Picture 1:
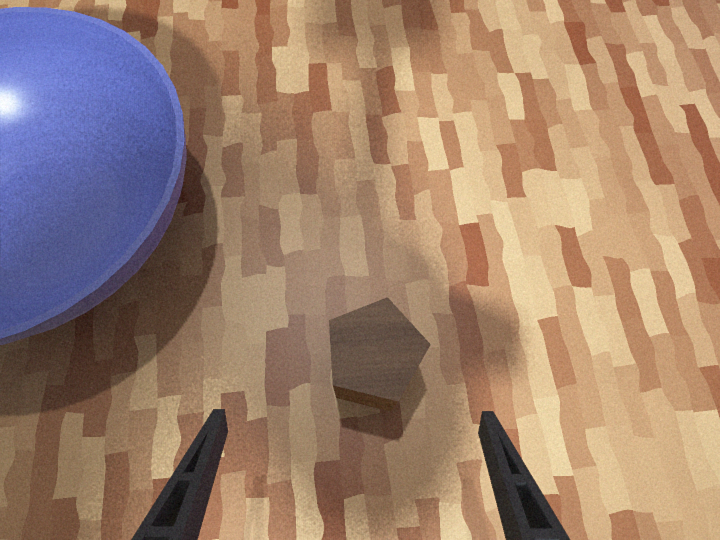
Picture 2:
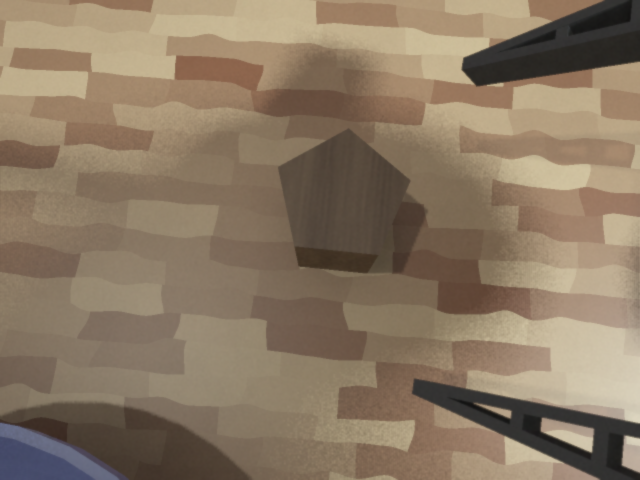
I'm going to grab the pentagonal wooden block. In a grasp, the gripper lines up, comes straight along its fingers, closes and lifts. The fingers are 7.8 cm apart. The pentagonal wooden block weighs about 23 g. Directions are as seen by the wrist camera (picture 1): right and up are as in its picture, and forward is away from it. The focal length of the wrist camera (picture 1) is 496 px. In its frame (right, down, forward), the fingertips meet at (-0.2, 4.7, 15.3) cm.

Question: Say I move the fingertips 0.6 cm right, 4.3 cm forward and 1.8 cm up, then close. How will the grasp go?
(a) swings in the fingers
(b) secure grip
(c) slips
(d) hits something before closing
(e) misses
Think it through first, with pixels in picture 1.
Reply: Open fingertips: (269, 340) and (467, 342)
Their height above the table: 2.6 cm
Way in: clear.
The fingers overlap it by 2.5 cm from their tips.
Width at the pads: 3.7 cm
Once gripped, the pads press on it head-on.
Weight: about 23 g
Center of mass: (373, 358)
The pads can hold that.
Answer: b

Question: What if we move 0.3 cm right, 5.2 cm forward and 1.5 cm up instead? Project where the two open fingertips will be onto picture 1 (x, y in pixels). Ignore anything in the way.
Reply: (268, 346) and (457, 347)
